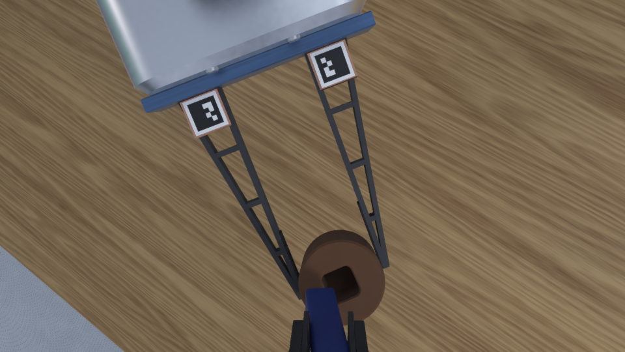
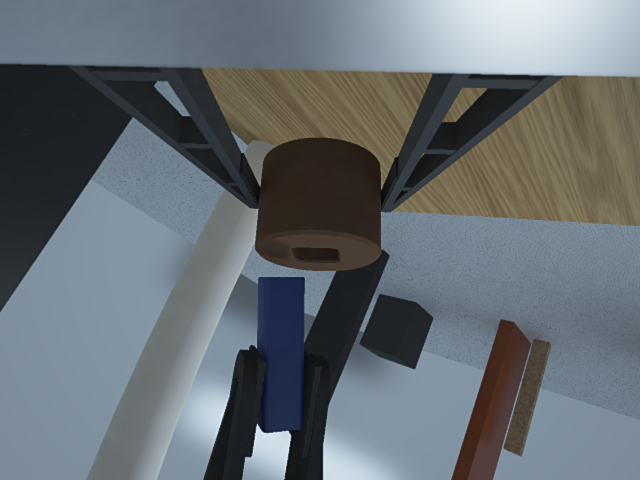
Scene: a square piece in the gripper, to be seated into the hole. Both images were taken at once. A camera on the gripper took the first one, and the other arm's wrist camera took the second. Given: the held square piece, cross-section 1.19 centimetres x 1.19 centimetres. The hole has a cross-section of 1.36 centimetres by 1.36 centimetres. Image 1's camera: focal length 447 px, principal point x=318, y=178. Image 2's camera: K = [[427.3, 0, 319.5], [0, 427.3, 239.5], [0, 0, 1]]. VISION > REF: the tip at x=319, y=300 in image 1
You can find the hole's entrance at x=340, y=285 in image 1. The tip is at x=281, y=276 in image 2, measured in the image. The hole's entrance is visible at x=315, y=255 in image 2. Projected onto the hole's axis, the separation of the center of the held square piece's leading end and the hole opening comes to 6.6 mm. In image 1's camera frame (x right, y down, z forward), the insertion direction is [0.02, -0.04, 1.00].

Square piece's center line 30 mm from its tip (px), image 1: x=328, y=345
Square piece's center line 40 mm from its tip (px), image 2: x=278, y=416

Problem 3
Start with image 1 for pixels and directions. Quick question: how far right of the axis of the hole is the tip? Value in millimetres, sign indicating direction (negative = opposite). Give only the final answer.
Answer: -8.9

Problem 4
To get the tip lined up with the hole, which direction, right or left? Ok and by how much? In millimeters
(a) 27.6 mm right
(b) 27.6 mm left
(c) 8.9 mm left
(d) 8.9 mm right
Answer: d

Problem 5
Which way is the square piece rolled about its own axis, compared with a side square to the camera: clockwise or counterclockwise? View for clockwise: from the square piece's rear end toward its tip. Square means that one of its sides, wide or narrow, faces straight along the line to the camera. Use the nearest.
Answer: Clockwise
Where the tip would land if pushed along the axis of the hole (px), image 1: x=320, y=295
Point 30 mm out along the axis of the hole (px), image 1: x=342, y=308
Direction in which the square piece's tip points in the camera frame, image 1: [-0.09, -0.26, 0.96]

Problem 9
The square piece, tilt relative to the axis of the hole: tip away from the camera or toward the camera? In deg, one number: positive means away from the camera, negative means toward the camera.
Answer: -13

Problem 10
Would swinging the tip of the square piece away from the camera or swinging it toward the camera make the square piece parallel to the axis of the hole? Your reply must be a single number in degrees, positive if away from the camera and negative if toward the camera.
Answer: +13
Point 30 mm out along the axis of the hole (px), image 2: x=310, y=359

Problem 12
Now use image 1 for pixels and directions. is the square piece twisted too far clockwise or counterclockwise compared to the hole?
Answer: clockwise

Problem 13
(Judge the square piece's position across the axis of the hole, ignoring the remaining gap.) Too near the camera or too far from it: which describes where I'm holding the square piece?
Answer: Too far from it.

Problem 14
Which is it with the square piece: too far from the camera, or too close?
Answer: Too far from the camera, 4.5 mm.
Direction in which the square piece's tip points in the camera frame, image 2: [0.01, -1.00, 0.09]
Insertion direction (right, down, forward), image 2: [0.04, -0.94, 0.33]

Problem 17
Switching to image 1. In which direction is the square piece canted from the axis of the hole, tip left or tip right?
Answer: Left

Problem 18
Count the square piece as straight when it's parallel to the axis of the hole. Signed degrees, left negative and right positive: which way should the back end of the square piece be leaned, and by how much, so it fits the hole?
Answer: -6°
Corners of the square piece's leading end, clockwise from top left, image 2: x=257, y=276, x=265, y=276, x=306, y=277, x=294, y=277
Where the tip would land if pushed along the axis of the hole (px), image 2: x=282, y=255
